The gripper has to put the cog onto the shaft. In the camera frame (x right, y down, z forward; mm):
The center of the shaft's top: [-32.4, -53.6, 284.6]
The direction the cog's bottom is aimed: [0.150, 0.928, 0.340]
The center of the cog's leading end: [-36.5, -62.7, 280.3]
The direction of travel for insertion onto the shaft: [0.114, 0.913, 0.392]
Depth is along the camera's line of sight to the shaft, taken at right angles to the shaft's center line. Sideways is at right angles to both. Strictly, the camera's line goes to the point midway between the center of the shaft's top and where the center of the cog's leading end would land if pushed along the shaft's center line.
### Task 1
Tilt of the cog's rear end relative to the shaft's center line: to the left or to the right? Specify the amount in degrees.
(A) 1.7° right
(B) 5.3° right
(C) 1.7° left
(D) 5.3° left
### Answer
C
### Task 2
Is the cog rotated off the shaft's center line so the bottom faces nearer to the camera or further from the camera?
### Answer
Nearer
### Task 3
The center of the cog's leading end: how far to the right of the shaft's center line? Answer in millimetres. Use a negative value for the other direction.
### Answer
-2.9
